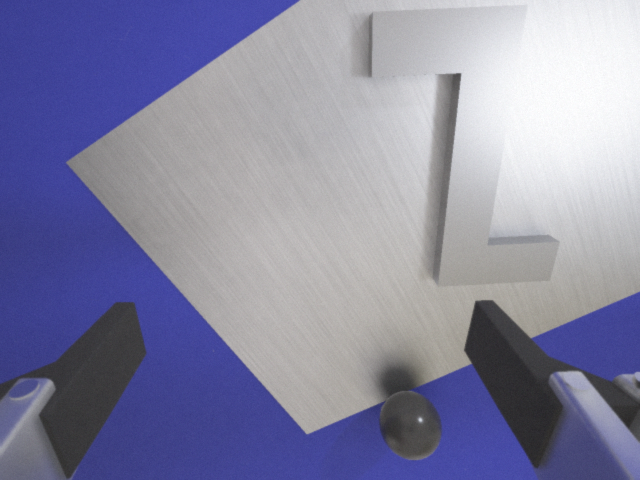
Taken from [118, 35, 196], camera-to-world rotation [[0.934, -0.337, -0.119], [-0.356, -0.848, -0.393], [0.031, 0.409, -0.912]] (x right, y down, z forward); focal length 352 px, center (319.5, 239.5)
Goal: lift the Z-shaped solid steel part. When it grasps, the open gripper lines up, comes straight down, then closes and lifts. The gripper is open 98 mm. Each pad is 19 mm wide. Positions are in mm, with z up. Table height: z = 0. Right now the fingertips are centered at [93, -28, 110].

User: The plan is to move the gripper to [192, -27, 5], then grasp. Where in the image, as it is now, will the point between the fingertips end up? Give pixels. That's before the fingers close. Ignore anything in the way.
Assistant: [479, 145]

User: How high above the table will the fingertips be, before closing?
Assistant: 5 mm

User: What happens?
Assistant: It's held firmly, and lifts cleanly.
